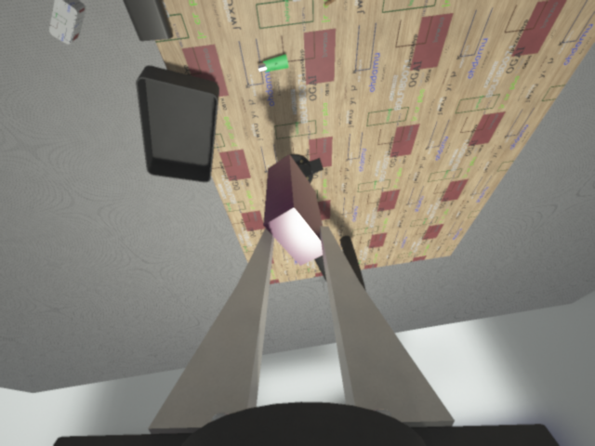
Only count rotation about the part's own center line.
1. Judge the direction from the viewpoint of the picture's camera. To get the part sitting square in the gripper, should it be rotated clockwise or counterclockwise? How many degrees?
32° clockwise

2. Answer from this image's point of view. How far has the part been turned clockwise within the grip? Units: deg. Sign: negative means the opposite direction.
-32

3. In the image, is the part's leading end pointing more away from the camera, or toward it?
away

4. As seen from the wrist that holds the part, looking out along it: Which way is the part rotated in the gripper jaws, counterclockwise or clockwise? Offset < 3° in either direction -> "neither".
counterclockwise

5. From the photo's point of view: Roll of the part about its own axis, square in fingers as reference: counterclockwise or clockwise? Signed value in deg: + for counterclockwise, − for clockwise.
32
